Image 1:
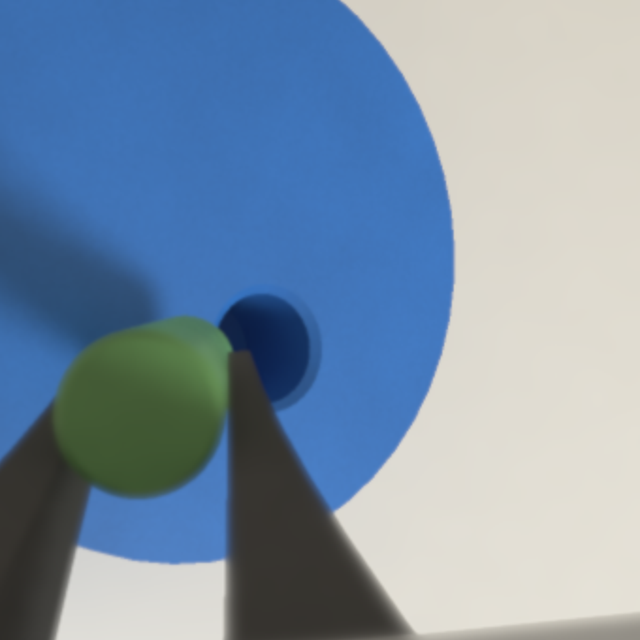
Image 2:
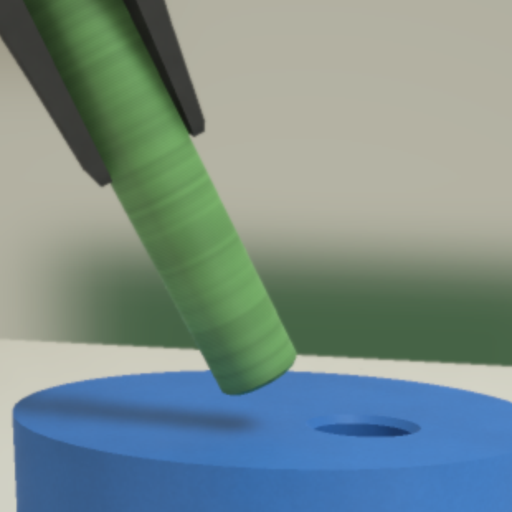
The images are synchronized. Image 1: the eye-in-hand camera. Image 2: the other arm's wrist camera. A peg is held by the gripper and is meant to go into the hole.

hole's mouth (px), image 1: (267,348)
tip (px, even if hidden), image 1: (184,364)
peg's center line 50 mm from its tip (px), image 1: (163,387)
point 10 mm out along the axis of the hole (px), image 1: (297,346)
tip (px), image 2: (261,375)
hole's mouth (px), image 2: (362,425)
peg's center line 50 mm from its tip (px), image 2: (125,113)
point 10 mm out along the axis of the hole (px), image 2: (365,373)
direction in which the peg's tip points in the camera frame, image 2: [0.43, 0.80, 0.42]
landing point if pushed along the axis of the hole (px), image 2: (259,429)
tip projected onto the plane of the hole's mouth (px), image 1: (158,365)
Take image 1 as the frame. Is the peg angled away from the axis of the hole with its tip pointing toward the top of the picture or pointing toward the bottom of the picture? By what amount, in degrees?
up, 3°
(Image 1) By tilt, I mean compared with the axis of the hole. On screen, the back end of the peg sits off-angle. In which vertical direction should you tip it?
Up
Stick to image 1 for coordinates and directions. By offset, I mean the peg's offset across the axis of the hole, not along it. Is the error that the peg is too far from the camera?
No
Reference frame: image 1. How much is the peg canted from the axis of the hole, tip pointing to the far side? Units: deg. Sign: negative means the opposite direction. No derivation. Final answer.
29
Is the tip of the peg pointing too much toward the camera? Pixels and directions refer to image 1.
No
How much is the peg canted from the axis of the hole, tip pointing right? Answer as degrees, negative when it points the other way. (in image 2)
27
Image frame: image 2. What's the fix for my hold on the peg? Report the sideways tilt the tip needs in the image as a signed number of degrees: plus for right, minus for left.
-27°
